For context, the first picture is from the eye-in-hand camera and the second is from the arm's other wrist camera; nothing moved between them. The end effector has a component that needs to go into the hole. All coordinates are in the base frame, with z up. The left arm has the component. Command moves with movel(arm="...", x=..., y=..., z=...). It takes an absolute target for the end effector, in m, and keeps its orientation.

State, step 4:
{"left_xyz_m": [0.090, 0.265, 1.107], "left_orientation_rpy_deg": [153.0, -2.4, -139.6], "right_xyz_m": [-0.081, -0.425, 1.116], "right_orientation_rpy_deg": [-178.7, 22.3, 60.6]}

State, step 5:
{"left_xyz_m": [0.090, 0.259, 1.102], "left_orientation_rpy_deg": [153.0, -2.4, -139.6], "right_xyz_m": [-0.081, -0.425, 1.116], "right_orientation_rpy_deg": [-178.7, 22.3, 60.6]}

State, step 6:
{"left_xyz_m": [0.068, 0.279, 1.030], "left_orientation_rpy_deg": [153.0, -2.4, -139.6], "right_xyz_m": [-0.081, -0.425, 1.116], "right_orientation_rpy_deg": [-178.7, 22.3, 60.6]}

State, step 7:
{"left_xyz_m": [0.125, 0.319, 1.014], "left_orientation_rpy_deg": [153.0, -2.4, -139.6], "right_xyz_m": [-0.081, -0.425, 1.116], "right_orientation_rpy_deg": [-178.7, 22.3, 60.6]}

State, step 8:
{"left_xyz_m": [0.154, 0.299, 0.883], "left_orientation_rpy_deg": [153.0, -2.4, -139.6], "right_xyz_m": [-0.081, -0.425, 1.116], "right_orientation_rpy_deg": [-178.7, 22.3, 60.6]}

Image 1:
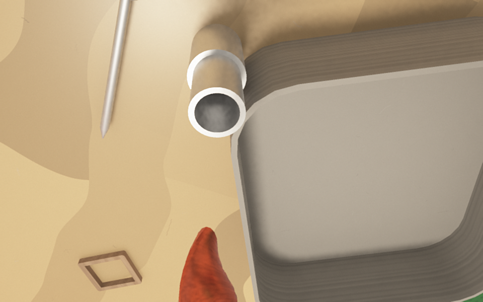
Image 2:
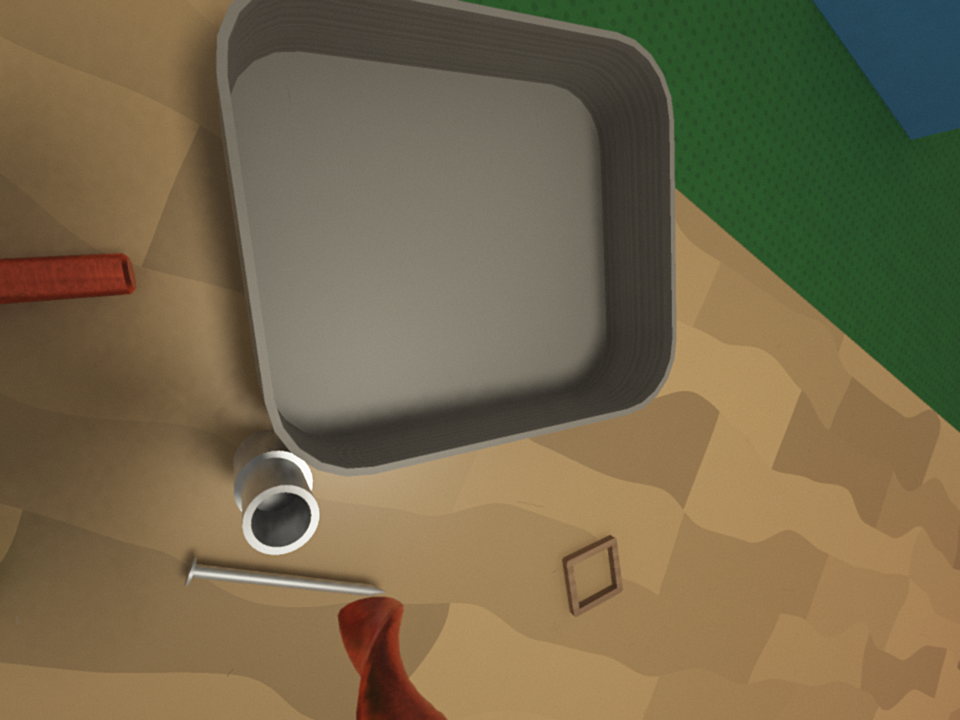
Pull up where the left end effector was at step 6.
[0.068, 0.279, 1.030]
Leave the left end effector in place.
movel(arm="left", x=0.154, y=0.299, z=0.883)
